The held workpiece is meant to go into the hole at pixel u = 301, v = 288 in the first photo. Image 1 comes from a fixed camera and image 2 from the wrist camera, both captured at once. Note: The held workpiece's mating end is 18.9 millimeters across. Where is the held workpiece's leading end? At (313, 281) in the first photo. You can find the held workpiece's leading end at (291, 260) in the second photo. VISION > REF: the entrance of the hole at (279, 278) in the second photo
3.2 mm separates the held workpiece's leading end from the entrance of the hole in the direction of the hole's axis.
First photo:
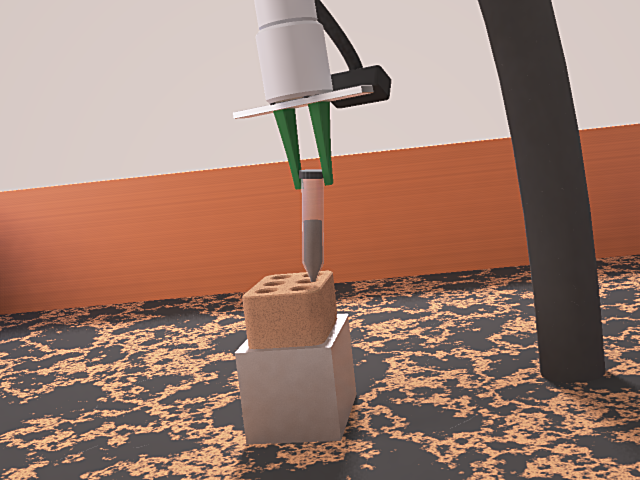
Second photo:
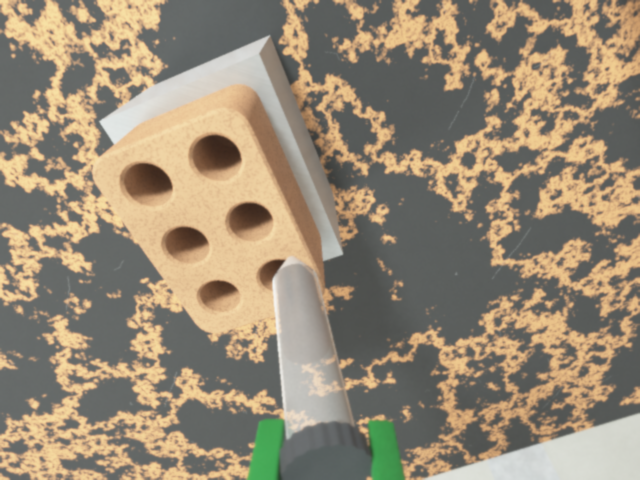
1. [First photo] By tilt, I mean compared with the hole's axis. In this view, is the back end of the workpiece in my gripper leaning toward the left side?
No

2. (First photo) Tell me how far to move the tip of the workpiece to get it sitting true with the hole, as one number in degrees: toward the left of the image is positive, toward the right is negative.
-6°

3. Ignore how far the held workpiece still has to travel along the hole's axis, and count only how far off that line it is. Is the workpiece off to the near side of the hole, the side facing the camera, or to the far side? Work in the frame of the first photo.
far

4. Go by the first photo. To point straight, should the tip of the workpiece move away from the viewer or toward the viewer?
toward

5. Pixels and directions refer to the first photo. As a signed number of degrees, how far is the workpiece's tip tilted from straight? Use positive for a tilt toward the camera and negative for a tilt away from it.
-3°
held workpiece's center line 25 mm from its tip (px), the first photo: (313, 254)
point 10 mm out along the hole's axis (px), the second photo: (279, 291)
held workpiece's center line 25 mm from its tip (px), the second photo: (297, 294)
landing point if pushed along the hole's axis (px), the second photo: (292, 256)
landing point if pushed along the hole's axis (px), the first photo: (313, 285)

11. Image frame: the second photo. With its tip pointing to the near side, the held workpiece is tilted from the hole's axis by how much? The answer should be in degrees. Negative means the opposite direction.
-1

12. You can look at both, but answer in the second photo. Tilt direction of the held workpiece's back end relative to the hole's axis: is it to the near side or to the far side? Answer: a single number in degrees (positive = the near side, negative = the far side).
1
